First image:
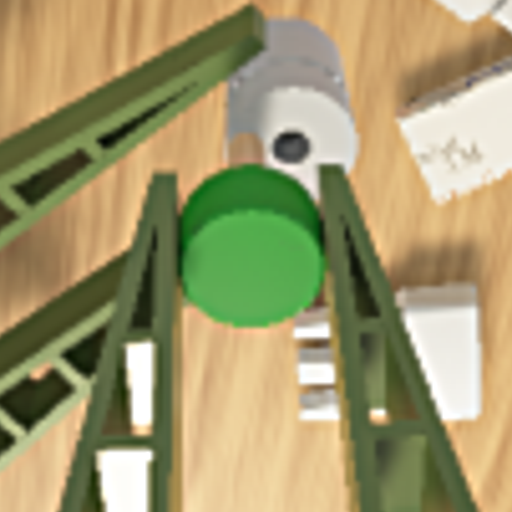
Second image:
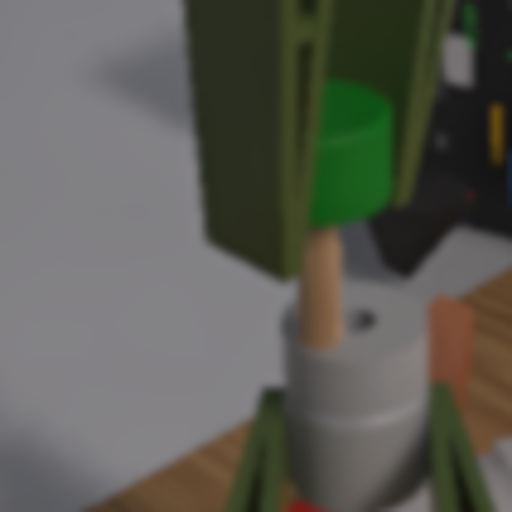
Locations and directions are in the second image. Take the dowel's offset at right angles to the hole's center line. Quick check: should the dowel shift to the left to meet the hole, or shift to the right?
It should shift to the right.
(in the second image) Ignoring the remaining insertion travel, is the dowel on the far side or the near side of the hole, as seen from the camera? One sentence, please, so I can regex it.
It is on the near side.
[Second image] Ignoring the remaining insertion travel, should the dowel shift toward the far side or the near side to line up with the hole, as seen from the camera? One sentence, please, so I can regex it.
It should shift toward the far side.
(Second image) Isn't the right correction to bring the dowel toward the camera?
No
